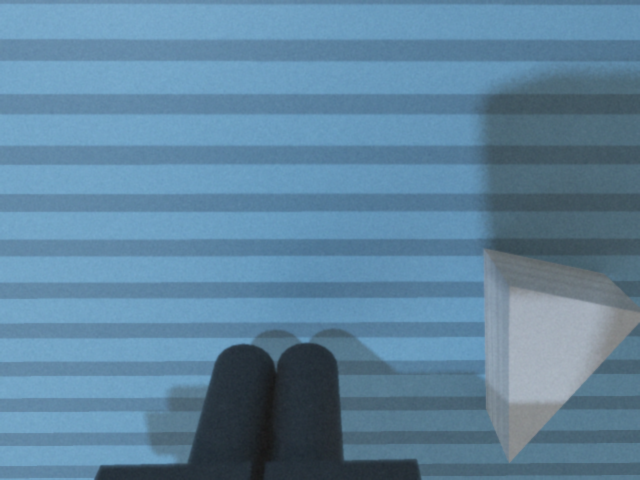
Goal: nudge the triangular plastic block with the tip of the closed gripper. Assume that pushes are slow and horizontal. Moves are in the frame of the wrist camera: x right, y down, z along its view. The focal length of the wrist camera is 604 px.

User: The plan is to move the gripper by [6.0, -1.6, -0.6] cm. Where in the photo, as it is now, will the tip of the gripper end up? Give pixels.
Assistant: [551, 303]

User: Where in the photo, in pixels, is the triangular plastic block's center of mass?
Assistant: [537, 334]

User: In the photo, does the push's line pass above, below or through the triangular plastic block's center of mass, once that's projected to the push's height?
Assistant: Above it

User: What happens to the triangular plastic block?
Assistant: It slides, and turns clockwise by about 50° (seen from above).

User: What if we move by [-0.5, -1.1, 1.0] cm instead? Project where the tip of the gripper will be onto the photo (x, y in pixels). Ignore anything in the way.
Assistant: [261, 317]

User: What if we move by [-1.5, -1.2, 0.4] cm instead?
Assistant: [214, 315]

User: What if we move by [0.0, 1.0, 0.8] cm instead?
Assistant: [279, 408]
